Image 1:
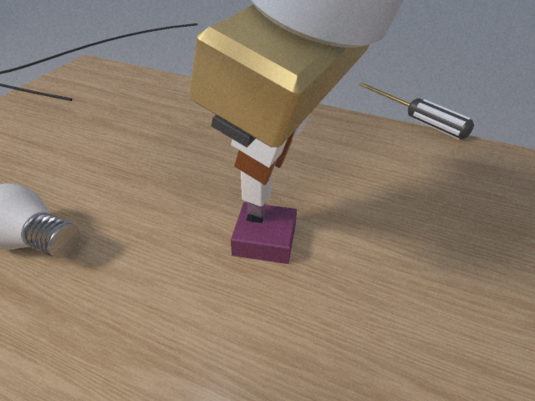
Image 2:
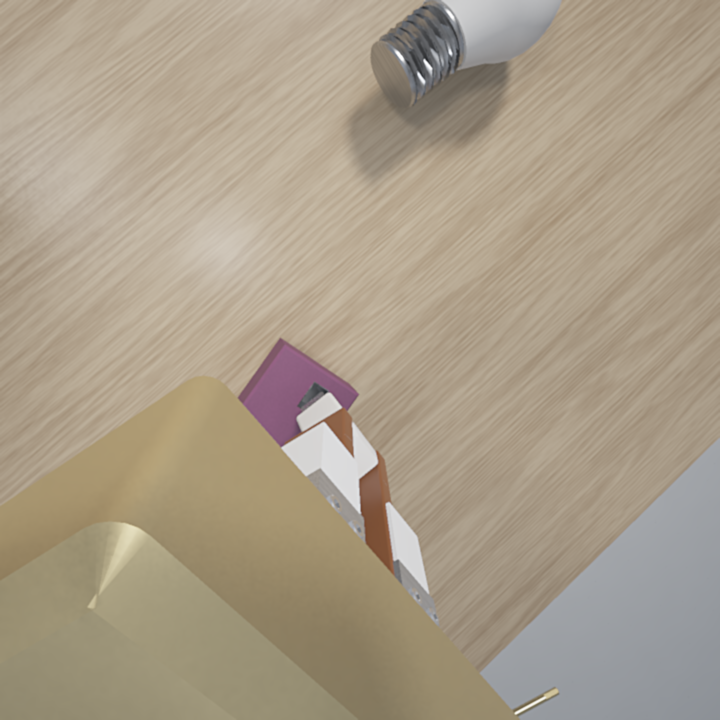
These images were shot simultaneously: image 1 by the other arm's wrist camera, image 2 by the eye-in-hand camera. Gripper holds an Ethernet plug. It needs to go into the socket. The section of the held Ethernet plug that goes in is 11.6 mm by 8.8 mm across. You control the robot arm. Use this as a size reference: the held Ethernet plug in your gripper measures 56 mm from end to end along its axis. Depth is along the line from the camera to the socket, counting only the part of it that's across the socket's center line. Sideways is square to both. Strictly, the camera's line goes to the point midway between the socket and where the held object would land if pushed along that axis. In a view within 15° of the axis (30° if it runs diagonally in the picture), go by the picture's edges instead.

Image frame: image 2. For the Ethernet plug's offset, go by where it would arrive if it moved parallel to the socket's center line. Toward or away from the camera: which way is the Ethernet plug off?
Away from the camera
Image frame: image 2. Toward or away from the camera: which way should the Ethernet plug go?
Toward the camera
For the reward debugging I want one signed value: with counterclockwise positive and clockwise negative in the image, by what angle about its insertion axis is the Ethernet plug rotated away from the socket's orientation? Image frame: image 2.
-18°
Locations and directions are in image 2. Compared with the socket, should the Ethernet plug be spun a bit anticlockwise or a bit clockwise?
anticlockwise
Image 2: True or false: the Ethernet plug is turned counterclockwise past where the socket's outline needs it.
False
